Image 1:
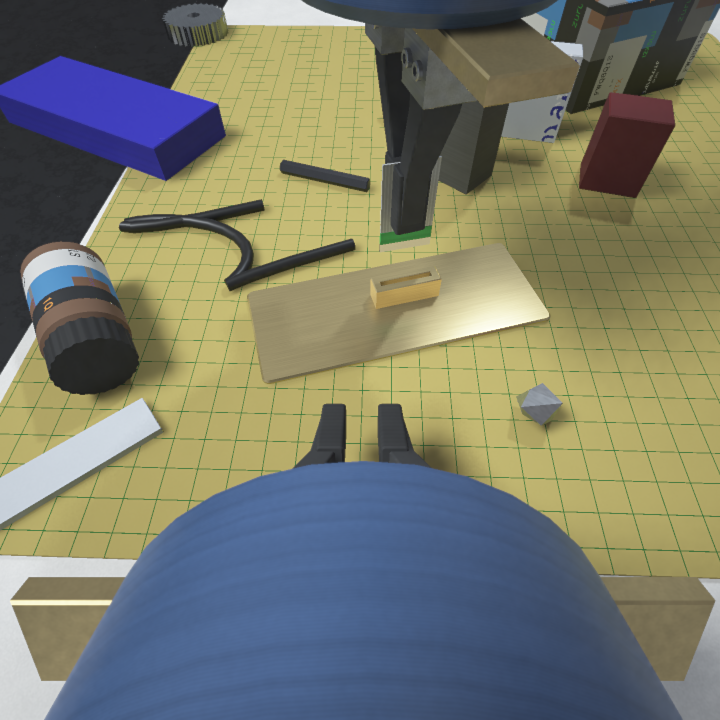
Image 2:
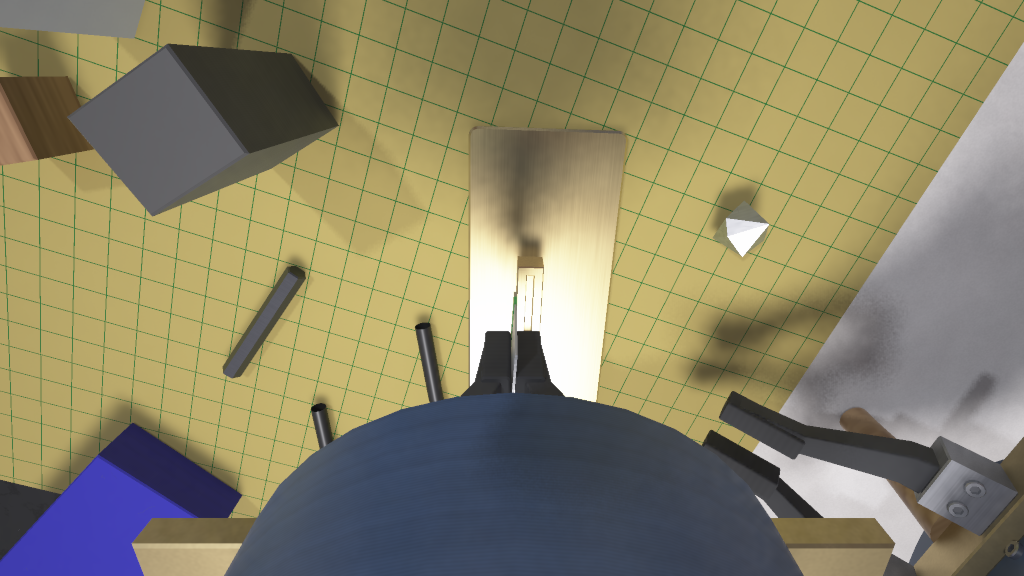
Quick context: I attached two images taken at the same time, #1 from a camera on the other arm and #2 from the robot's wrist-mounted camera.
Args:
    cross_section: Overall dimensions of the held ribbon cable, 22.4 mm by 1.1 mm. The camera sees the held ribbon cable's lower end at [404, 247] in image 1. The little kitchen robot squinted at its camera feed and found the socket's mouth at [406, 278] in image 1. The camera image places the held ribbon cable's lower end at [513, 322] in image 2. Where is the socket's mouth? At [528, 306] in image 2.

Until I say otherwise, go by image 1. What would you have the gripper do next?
Move the held ribbon cable 2 mm right and 5 mm to the near side. Then guide it straight in.

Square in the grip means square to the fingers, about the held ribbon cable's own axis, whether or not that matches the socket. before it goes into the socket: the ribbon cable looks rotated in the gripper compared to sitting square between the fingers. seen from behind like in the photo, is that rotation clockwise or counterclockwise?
clockwise

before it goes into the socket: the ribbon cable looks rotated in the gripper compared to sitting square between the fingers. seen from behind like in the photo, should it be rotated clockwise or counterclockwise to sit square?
counterclockwise

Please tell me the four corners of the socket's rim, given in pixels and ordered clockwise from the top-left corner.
[380, 281], [430, 271], [432, 275], [381, 285]

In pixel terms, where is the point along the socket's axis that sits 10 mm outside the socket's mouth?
[407, 261]

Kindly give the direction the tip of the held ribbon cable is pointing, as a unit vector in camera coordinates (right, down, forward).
[0.00, 0.58, 0.82]

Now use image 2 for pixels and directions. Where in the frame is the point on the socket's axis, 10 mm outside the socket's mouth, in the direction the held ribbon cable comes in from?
[529, 319]

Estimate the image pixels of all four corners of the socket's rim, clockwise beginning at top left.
[527, 276], [534, 276], [530, 336], [524, 336]

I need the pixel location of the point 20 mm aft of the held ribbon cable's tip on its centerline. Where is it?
[513, 352]

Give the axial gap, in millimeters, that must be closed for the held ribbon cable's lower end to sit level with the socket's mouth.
13 mm

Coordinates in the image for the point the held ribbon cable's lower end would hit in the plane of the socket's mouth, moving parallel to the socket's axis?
[512, 306]

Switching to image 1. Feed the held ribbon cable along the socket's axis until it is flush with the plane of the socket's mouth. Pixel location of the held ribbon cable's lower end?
[402, 269]

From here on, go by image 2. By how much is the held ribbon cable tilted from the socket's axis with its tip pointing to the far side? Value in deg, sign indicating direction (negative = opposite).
0

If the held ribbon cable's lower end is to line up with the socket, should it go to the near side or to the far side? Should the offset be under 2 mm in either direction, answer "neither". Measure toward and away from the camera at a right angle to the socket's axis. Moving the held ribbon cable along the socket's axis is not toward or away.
neither
